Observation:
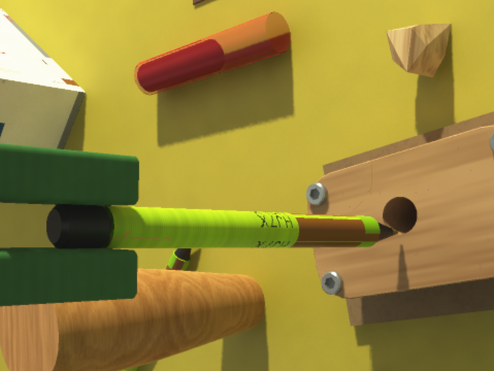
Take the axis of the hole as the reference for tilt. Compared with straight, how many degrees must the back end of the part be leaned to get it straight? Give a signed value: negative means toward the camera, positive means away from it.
-8°

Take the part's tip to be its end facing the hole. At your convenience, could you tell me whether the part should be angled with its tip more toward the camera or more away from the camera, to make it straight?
Away

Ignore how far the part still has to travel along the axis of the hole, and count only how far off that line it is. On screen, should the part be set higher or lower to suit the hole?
higher

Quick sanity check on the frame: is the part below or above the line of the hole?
Below
